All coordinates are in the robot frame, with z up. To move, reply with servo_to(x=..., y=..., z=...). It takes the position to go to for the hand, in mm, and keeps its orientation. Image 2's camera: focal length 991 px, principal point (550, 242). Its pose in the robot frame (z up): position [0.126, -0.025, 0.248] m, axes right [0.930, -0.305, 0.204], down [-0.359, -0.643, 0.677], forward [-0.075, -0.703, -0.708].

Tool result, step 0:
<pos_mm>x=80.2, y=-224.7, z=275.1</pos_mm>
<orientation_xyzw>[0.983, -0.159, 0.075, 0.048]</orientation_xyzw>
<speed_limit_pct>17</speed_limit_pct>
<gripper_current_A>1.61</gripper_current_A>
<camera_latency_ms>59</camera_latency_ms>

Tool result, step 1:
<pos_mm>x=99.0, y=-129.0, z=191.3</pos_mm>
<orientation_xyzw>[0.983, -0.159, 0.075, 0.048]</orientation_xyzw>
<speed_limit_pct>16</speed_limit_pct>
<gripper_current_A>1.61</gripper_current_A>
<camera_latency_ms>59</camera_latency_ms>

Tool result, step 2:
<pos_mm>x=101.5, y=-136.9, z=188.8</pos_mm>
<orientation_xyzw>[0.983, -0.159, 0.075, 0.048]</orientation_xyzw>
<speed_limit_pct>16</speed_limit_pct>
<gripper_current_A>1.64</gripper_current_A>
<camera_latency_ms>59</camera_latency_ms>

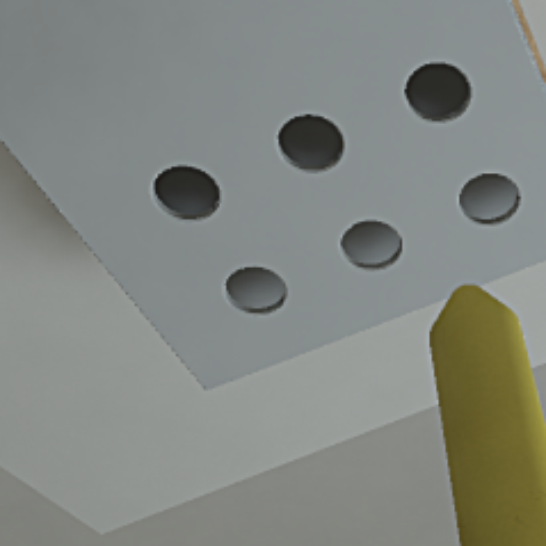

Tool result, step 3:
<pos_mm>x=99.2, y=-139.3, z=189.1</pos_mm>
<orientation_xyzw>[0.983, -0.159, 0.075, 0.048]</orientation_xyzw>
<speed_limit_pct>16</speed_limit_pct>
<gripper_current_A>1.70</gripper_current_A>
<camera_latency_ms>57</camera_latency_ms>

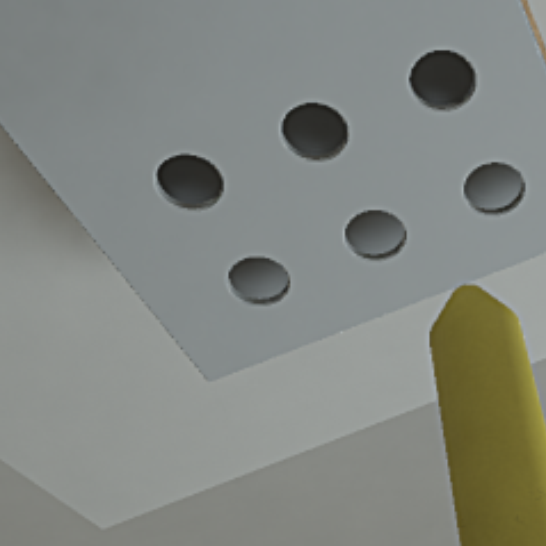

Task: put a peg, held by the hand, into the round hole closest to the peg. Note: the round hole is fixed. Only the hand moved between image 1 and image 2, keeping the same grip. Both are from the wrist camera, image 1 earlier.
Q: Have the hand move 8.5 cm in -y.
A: servo_to(x=99.2, y=-224.3, z=189.1)
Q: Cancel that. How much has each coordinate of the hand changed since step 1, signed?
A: x=0.2, y=-10.3, z=-2.2
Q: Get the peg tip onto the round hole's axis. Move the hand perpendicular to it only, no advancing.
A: servo_to(x=100.1, y=-140.0, z=189.2)
